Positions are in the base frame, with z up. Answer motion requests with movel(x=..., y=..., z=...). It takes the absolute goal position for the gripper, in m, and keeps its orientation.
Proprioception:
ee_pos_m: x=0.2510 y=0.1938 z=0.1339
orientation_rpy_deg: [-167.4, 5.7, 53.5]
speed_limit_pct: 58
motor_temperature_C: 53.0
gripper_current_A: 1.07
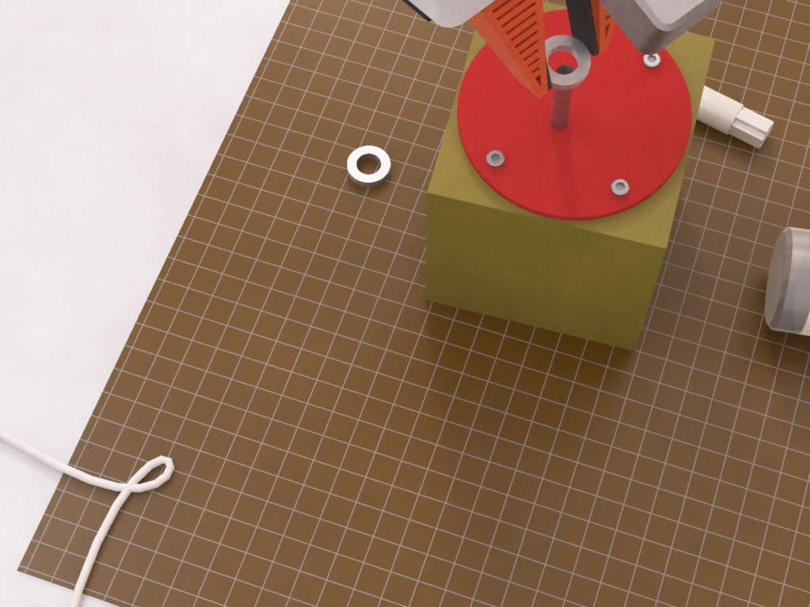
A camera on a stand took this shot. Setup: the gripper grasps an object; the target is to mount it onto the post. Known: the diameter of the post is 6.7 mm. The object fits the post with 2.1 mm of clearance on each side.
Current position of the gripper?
x=0.2510 y=0.1938 z=0.1339
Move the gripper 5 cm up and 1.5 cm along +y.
movel(x=0.2510, y=0.2088, z=0.1839)
